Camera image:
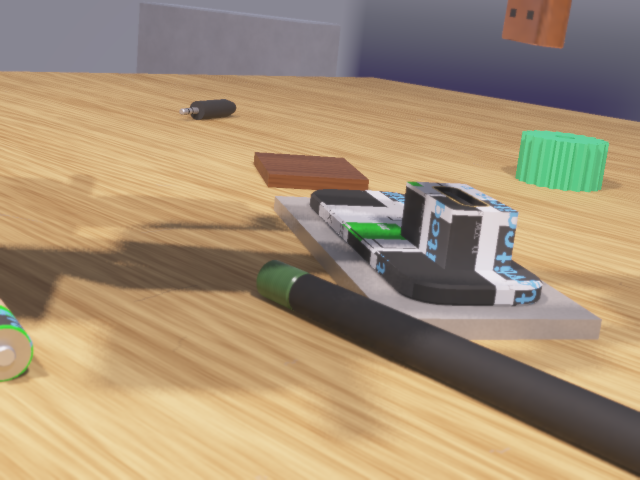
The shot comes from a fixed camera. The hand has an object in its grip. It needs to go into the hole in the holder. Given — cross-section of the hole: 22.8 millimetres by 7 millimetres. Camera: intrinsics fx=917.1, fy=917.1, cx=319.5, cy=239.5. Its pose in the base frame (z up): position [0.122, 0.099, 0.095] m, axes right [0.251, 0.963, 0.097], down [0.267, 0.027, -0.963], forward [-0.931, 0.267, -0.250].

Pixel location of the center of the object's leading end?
[531, 43]
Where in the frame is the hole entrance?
[459, 196]
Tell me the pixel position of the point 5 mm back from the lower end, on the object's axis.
[535, 19]
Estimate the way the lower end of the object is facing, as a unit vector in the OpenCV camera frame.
[-0.12, 0.96, 0.26]
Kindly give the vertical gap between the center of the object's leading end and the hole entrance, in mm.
40.6
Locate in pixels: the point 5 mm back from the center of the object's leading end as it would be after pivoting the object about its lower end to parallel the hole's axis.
[534, 18]
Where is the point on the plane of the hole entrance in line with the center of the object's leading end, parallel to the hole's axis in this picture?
[502, 228]
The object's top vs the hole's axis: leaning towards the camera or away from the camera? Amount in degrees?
0°
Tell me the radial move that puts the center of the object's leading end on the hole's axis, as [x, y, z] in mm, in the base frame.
[-33.3, 3.8, 0.0]
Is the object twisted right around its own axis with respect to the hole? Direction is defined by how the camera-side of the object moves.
no
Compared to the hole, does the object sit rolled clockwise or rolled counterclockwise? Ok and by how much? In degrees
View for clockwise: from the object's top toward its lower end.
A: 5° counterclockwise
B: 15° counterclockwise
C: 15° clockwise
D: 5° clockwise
D
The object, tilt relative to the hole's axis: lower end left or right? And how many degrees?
1° left
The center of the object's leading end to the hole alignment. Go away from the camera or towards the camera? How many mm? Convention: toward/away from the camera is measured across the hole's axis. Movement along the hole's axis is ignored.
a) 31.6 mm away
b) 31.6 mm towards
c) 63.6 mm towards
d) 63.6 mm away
a
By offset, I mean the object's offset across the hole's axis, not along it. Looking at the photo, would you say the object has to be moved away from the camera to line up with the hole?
Yes
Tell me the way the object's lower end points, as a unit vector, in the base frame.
[-0.02, -0.02, -1.00]
